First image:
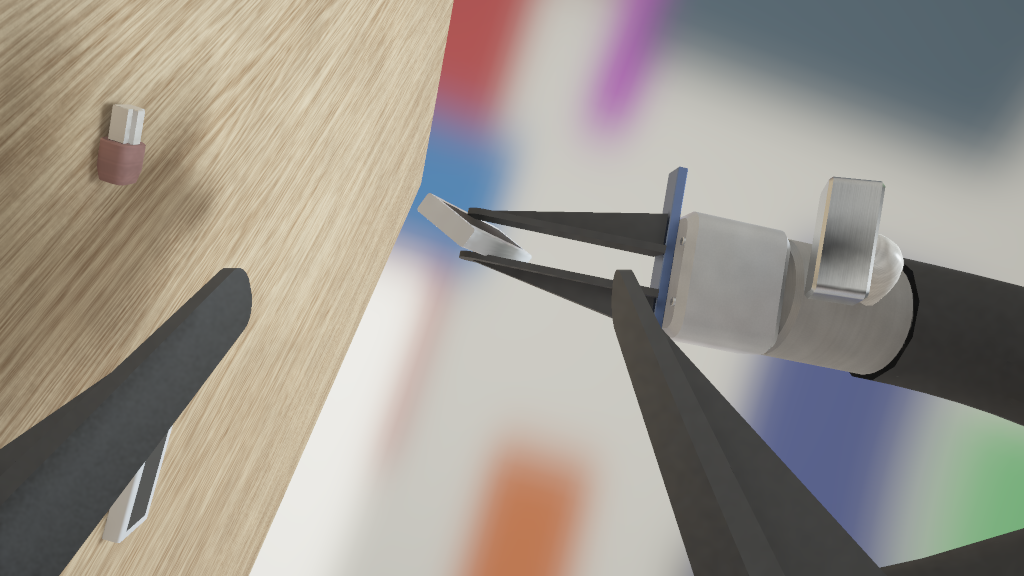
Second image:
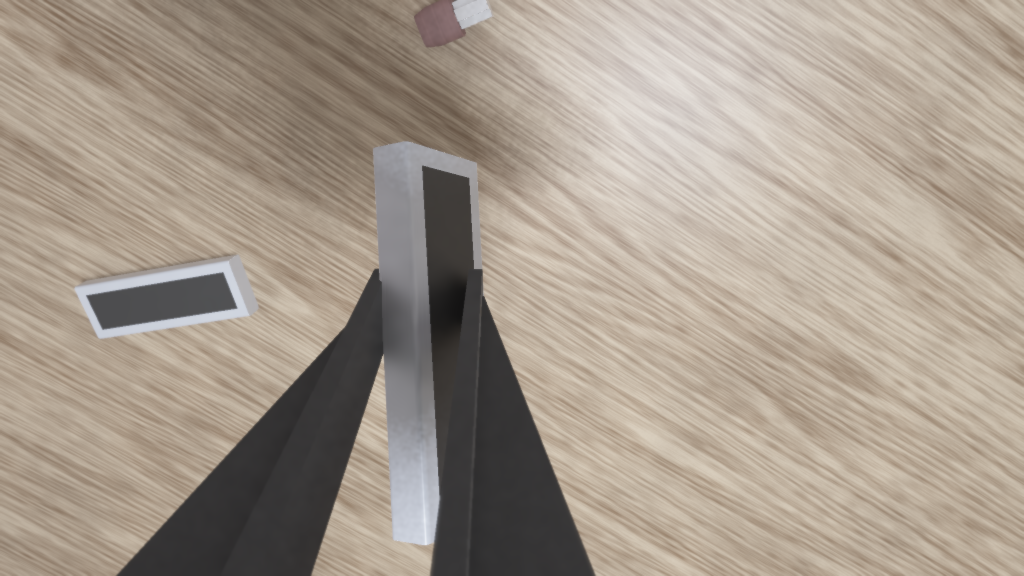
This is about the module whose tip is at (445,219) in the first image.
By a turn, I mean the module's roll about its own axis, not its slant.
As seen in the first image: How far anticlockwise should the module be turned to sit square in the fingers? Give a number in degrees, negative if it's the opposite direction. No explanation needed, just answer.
+29

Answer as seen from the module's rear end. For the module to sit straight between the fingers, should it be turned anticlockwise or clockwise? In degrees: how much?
29° clockwise

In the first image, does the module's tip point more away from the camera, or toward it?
Toward
